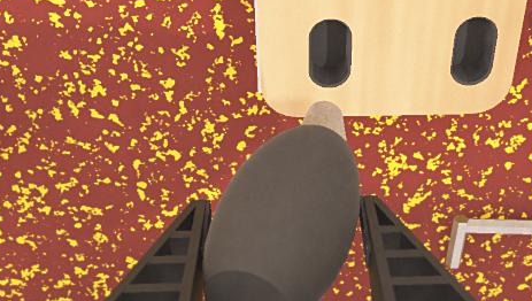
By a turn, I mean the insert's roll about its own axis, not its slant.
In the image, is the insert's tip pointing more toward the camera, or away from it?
away
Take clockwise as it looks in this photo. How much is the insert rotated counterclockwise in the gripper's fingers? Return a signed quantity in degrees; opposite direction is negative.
9
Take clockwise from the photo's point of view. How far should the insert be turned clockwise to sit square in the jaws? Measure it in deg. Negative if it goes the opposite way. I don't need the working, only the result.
9
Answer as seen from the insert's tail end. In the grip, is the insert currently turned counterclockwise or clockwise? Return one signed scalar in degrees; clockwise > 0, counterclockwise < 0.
-9
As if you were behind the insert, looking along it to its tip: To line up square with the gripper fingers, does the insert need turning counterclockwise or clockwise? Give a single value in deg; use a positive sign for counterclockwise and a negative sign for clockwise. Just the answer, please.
-9
